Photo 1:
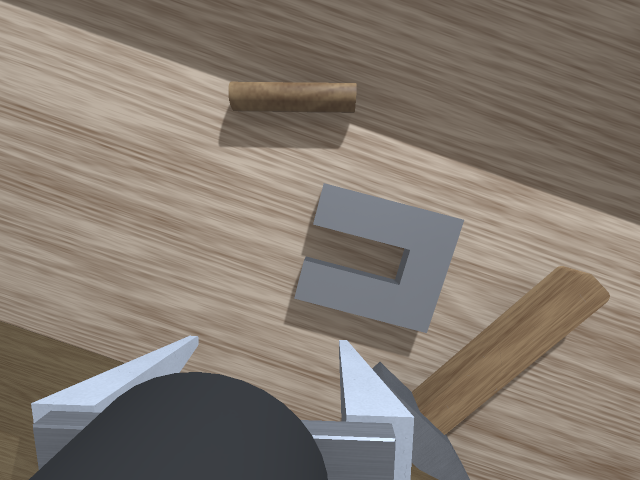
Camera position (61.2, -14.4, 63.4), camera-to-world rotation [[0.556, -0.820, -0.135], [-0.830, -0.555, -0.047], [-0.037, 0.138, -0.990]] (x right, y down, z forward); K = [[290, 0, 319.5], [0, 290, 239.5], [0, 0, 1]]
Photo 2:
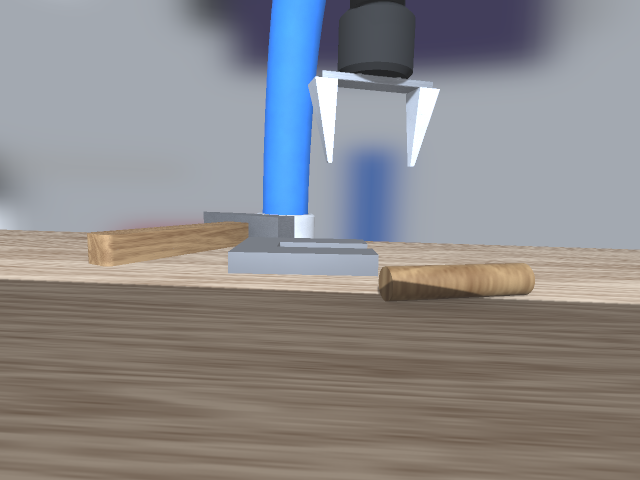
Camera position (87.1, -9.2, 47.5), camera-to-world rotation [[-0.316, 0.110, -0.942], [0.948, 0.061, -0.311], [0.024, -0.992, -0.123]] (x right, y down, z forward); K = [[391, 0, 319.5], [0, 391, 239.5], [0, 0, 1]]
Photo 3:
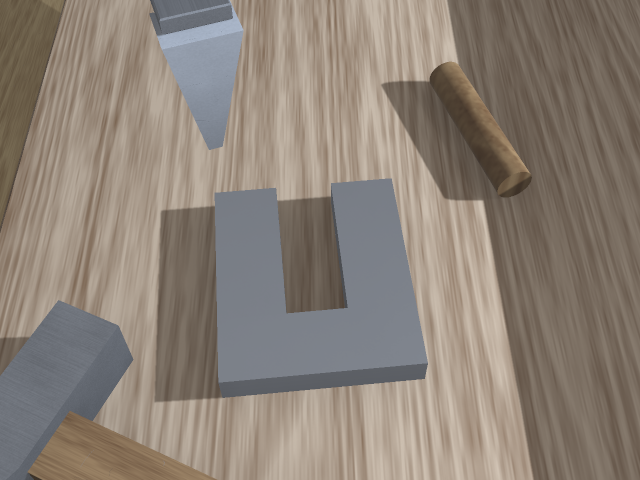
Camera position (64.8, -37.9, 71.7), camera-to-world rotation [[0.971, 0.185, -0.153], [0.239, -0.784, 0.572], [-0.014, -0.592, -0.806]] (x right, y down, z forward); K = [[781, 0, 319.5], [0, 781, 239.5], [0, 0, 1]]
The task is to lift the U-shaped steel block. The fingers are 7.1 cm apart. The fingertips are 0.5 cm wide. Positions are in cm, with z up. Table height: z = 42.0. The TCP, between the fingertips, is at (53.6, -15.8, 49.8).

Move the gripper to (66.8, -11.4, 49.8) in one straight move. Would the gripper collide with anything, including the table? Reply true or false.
false

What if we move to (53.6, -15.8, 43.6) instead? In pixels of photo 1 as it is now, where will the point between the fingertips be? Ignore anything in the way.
(286, 299)

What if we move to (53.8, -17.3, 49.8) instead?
(295, 354)

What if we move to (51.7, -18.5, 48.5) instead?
(295, 383)

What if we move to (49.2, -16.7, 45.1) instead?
(259, 364)

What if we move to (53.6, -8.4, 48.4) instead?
(158, 254)

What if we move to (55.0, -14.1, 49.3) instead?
(257, 297)
